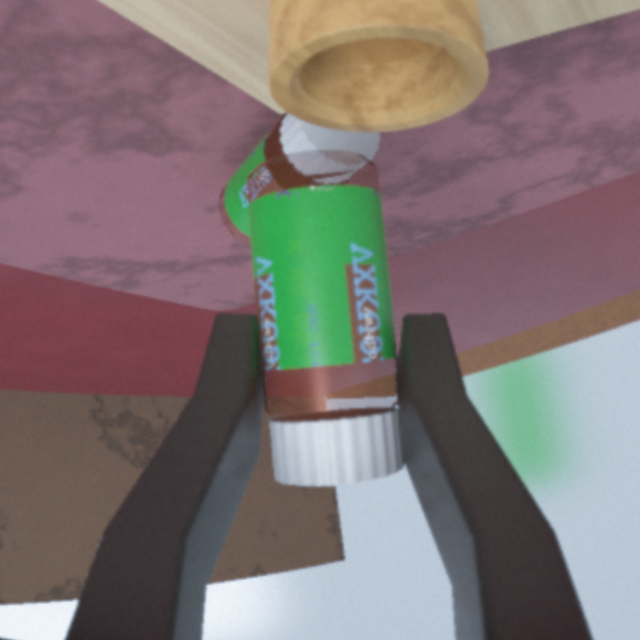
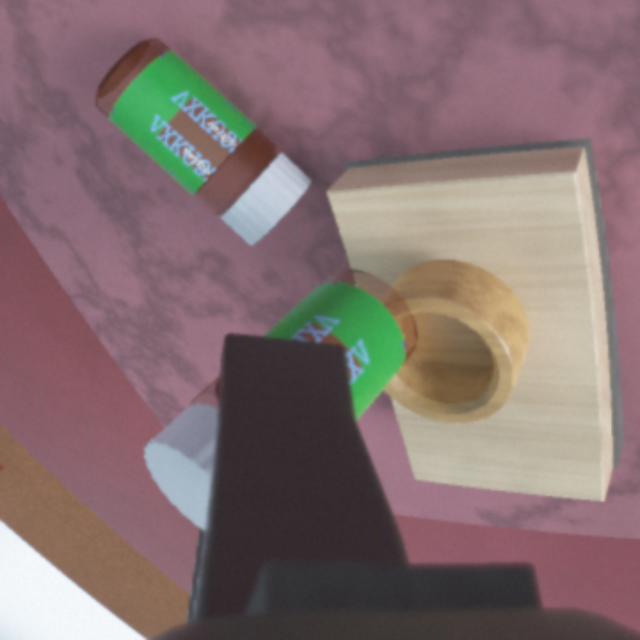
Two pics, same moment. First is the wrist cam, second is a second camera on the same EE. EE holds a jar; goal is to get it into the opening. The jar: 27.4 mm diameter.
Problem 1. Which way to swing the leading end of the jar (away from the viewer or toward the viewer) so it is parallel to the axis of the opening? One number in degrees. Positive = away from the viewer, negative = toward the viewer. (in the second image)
4
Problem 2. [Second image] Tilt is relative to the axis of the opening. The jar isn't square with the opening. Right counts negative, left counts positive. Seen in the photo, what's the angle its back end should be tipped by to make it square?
-7°
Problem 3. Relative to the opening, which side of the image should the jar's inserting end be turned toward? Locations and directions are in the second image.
Left
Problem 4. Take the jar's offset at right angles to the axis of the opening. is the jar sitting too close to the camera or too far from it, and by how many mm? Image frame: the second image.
too close to the camera, 11.3 mm
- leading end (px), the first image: (311, 166)
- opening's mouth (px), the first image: (379, 86)
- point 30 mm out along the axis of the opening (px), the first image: (389, 238)
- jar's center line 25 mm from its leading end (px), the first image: (322, 285)
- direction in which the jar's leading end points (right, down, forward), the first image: [-0.09, -0.98, 0.20]
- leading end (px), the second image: (371, 313)
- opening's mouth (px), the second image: (435, 364)
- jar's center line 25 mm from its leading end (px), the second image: (311, 376)
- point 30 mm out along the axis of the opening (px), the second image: (391, 445)
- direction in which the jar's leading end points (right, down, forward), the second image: [0.63, -0.51, 0.59]
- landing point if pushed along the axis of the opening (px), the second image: (384, 295)
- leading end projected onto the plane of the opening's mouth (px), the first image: (310, 130)
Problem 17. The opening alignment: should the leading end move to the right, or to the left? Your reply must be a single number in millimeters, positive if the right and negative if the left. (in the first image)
14.2
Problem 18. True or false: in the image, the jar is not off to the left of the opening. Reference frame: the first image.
False
